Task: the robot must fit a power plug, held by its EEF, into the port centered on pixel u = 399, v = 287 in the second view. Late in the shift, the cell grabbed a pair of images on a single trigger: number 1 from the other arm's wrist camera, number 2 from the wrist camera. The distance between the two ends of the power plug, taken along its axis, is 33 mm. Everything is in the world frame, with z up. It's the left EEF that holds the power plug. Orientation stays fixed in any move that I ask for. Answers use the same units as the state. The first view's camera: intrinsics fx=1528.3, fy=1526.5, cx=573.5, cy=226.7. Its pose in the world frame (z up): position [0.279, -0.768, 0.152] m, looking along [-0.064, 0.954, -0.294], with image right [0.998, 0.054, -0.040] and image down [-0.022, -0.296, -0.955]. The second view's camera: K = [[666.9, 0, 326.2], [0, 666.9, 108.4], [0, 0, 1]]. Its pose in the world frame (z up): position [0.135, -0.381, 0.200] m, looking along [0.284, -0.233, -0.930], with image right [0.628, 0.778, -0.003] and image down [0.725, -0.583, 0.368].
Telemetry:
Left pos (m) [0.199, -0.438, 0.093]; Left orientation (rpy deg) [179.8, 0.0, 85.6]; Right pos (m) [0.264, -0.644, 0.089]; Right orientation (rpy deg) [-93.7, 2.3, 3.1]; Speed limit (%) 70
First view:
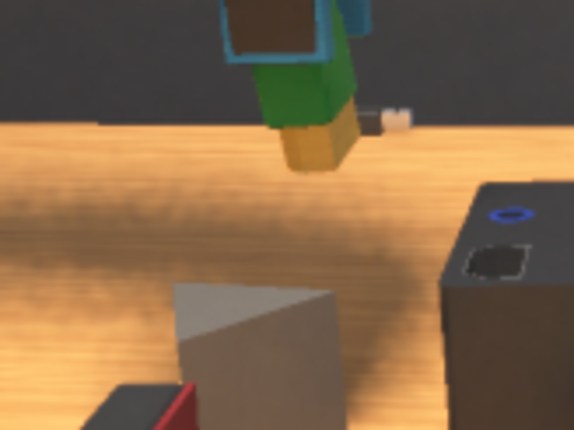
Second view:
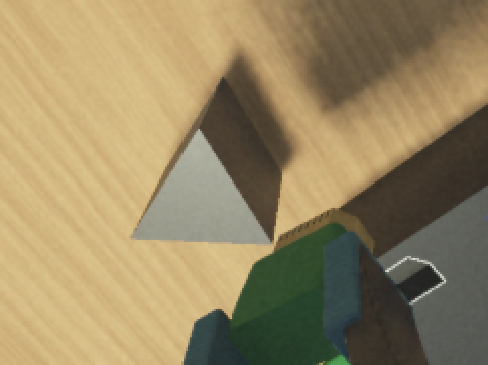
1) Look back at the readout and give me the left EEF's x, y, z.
[0.199, -0.438, 0.093]
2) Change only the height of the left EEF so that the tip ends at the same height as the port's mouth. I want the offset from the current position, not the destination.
[0.000, 0.000, -0.025]
